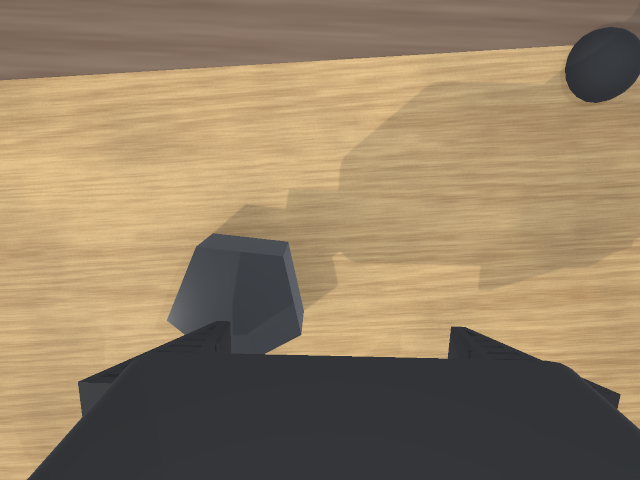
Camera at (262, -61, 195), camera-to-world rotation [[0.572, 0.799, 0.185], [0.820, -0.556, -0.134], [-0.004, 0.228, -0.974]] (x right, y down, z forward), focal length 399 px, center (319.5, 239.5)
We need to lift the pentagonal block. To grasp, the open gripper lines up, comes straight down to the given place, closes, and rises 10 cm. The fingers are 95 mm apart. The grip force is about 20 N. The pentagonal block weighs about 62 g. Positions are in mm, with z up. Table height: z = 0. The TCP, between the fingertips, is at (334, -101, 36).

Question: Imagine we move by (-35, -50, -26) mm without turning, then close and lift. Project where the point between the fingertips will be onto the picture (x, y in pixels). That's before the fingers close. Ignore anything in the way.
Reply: (215, 316)

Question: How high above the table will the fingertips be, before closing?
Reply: 10 mm

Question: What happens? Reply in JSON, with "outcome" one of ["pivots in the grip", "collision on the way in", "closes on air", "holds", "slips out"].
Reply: {"outcome": "holds"}
